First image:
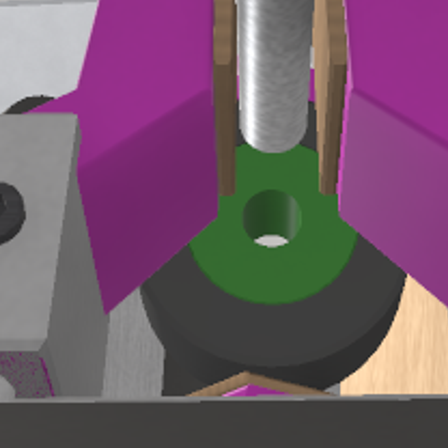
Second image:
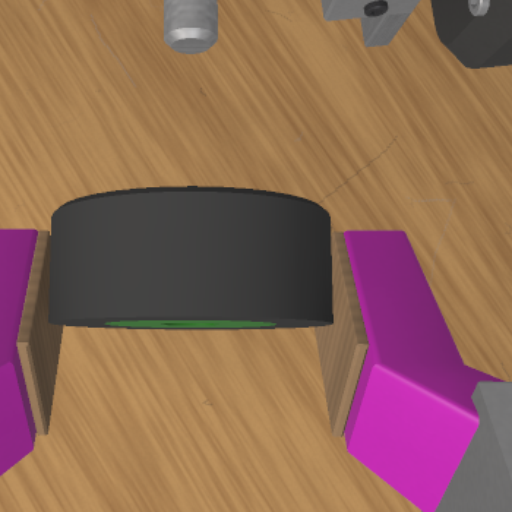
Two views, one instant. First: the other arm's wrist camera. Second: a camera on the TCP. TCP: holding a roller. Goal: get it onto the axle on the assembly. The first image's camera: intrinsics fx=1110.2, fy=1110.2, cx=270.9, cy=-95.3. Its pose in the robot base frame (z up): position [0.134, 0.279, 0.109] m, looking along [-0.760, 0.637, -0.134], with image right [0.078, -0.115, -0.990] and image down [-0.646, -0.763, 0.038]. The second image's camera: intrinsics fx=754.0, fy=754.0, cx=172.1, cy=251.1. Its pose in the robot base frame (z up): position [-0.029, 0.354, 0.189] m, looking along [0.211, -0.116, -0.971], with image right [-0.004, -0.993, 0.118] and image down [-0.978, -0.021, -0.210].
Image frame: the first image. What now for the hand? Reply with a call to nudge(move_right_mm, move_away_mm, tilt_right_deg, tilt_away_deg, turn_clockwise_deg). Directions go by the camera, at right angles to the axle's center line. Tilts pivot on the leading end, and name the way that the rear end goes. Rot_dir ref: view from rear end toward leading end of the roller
nudge(0.0, 0.0, 0, 0, 0)
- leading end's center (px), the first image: [271, 217]
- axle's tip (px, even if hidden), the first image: [273, 127]
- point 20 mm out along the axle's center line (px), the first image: [272, 203]
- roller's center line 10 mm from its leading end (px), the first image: [271, 248]
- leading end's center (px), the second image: [190, 215]
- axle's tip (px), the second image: [190, 46]
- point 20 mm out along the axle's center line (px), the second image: [190, 185]
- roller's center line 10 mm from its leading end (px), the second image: [190, 289]
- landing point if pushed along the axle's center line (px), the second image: [190, 46]
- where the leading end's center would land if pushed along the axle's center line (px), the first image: [273, 127]
